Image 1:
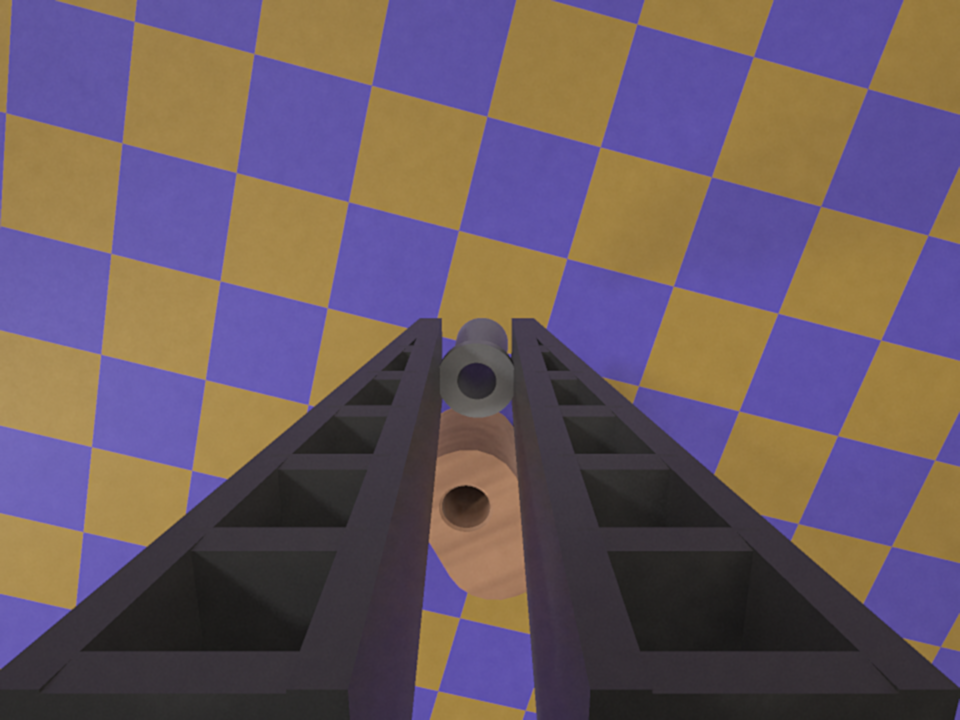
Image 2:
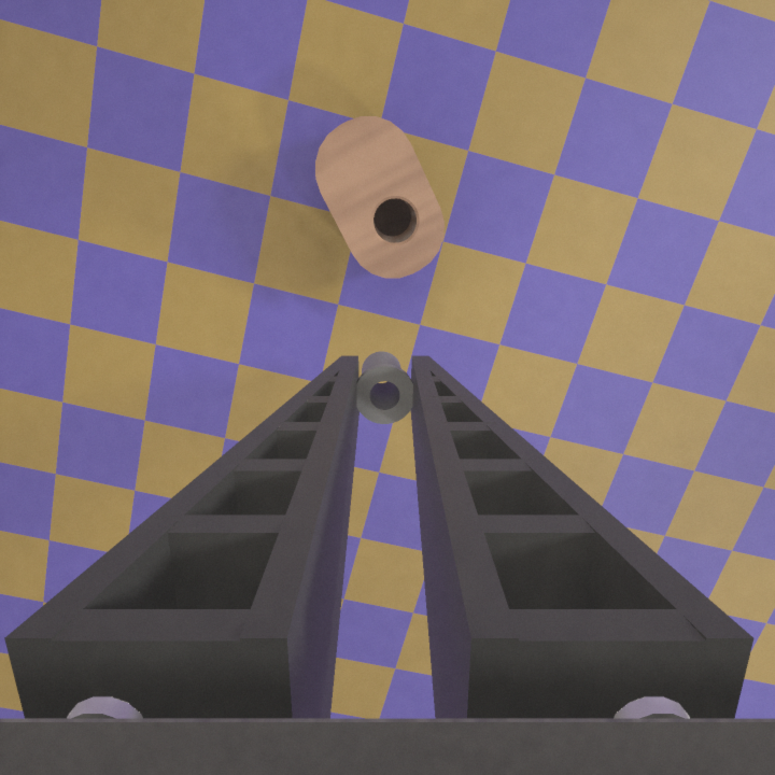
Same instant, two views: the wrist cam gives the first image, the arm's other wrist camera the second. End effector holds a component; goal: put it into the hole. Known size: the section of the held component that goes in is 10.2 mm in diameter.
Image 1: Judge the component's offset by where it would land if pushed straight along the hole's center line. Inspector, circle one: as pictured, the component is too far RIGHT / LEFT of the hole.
Right
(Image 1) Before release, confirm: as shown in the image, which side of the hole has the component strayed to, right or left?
Right
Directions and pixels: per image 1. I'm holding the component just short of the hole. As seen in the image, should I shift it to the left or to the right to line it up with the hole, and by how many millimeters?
To the left, 0.8 mm
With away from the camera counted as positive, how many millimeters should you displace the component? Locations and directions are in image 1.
37.4 mm
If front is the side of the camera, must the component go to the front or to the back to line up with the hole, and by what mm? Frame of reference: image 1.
To the back, 37.4 mm.
